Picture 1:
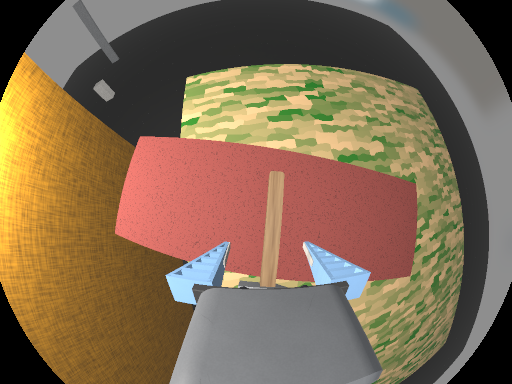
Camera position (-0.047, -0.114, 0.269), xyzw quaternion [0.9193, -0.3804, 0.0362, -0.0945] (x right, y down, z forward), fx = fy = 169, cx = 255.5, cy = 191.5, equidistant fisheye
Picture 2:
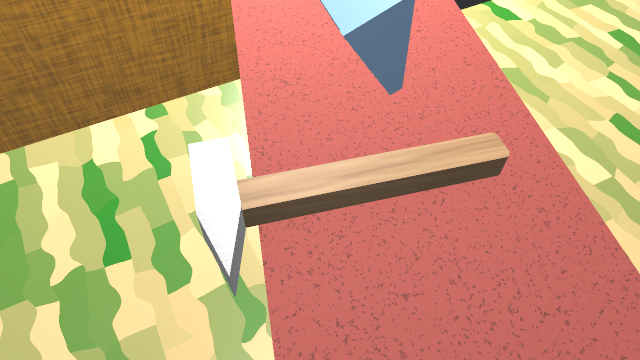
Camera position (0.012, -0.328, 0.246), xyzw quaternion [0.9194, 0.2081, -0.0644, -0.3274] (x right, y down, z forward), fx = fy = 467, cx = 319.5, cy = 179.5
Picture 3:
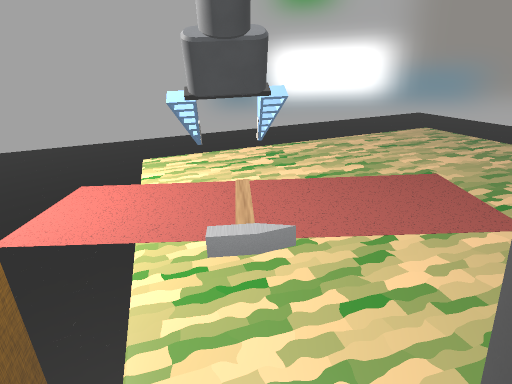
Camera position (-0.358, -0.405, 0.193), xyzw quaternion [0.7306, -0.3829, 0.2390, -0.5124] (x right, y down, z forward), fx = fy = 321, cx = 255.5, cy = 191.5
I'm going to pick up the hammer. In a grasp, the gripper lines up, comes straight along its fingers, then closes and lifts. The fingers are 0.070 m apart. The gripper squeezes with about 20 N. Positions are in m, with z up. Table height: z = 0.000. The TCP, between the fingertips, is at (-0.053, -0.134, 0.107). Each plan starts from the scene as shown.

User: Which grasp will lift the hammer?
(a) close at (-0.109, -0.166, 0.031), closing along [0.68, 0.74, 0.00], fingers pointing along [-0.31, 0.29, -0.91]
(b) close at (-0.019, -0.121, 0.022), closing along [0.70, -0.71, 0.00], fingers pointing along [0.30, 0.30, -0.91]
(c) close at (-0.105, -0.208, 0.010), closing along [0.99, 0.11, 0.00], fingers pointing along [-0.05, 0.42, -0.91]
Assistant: (c)

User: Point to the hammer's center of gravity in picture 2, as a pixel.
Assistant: (236, 198)

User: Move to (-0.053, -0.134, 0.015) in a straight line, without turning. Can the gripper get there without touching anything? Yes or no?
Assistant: Yes

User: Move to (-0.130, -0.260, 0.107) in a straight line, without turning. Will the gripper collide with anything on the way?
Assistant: No.
